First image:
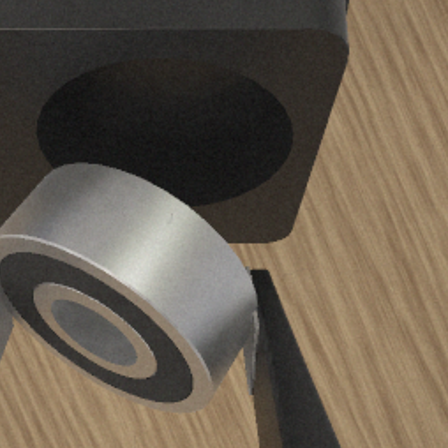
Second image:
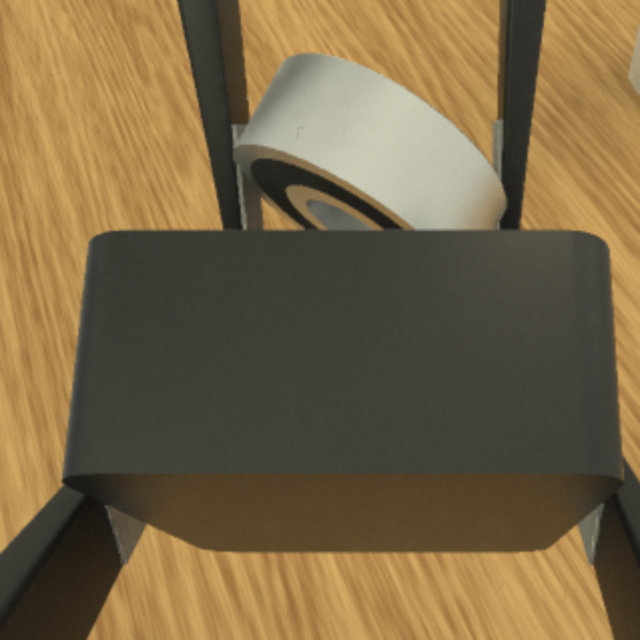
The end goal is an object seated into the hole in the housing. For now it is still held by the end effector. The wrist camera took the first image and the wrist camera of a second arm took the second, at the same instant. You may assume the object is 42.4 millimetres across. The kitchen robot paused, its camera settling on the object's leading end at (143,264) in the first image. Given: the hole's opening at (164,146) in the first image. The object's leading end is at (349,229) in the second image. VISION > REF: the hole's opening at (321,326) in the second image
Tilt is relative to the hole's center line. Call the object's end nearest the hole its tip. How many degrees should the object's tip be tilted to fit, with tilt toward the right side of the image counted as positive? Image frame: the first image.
-29°
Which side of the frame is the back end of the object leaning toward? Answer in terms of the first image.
Left
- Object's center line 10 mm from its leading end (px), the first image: (111,308)
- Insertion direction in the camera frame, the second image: [0.00, 0.97, -0.22]
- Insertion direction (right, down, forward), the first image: [0.02, -0.95, 0.31]
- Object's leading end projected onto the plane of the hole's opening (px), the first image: (147,162)
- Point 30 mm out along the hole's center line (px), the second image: (327,154)
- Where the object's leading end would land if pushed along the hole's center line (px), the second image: (346,339)
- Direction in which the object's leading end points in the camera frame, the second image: [-0.48, 0.88, -0.02]
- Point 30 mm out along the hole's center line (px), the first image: (161,313)
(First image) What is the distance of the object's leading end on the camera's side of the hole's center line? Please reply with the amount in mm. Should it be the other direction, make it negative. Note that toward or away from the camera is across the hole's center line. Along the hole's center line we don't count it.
-5.1
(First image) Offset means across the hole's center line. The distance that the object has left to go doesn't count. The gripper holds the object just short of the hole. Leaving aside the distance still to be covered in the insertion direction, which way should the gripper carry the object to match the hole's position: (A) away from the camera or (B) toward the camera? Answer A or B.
B
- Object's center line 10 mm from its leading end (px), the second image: (378,176)
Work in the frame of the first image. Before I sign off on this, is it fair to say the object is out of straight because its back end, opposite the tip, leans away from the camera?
No
